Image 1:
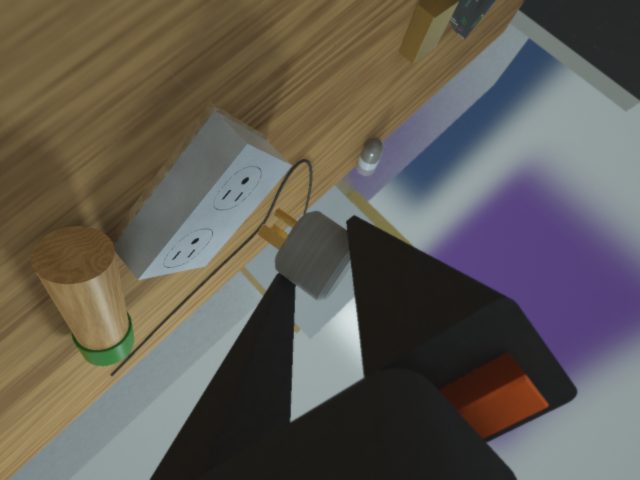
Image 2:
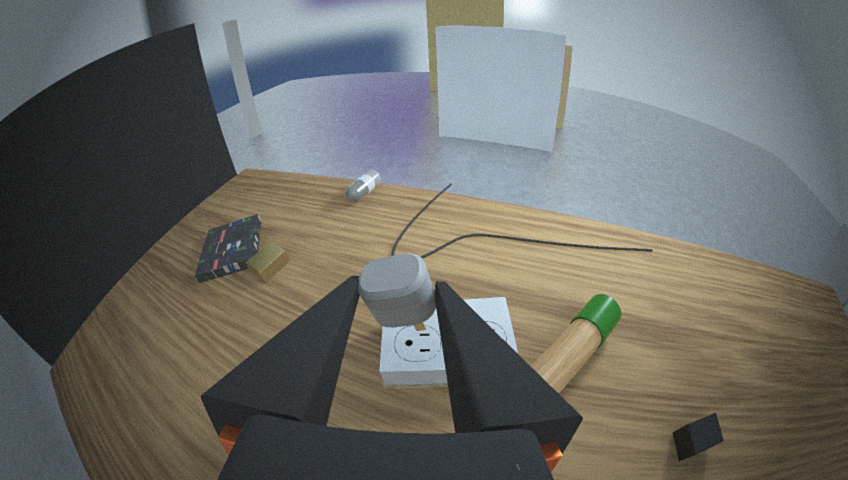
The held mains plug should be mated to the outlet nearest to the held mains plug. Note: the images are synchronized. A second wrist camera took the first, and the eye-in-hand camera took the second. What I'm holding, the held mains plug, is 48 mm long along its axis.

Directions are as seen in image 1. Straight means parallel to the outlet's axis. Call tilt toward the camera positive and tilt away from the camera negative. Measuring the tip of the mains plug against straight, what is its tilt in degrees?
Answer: -3°
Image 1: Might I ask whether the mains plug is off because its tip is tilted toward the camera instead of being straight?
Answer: No
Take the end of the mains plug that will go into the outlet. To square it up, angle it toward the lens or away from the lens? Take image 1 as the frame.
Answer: Toward the lens
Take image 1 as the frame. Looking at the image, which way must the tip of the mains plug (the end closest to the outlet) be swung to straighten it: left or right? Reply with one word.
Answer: right
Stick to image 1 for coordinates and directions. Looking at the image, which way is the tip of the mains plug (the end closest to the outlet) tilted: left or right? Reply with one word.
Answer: left
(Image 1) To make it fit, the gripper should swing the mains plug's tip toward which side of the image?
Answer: Right
